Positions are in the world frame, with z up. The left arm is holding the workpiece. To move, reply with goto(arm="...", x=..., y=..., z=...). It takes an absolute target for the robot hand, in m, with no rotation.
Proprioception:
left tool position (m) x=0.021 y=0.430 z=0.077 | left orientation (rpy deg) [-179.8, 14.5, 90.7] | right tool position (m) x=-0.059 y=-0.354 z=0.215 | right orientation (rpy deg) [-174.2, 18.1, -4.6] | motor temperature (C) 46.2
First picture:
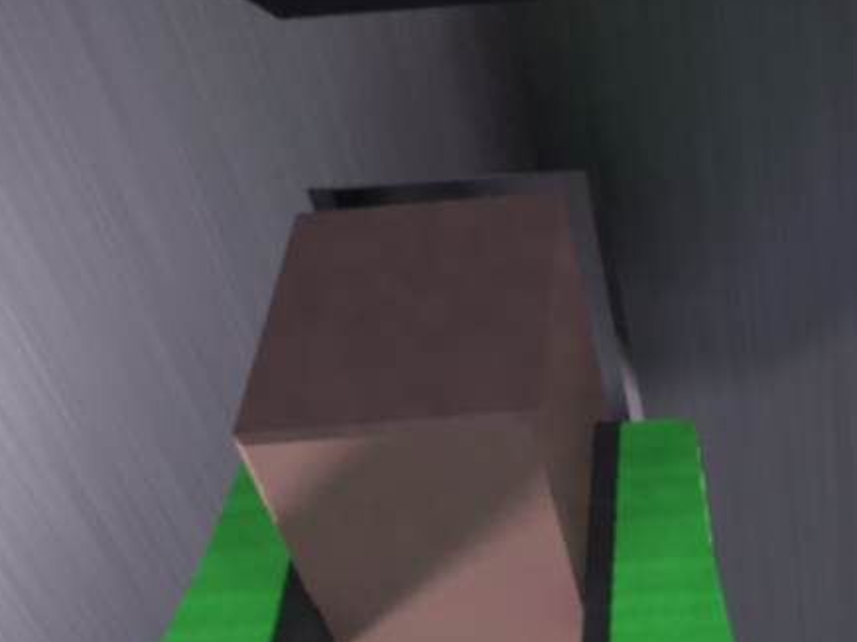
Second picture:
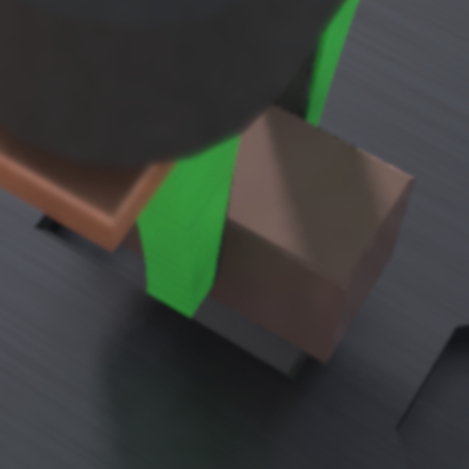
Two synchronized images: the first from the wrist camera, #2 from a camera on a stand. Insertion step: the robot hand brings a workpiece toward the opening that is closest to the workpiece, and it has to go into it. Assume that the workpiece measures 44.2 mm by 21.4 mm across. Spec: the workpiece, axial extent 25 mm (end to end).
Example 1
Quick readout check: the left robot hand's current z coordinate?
0.077
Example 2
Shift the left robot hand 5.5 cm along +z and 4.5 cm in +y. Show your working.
Now at x=0.021 y=0.430 z=0.077
Move by x=0.000 y=0.045 z=0.055
x: 0.021 + 0.000 = 0.021
y: 0.430 + 0.045 = 0.475
z: 0.077 + 0.055 = 0.132
Final answer: goto(arm="left", x=0.021, y=0.475, z=0.132)
